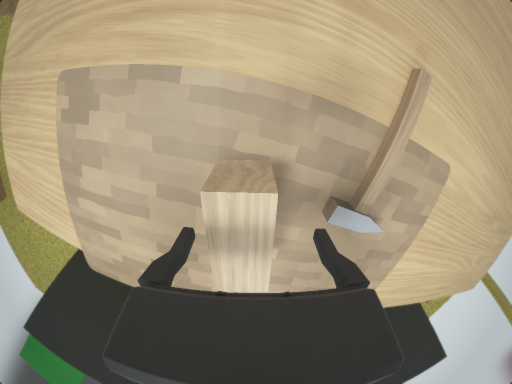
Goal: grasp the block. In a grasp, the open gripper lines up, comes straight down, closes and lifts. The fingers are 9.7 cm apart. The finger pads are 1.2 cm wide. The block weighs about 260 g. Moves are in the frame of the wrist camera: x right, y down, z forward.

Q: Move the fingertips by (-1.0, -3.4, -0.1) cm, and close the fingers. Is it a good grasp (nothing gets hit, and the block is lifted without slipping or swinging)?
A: Yes
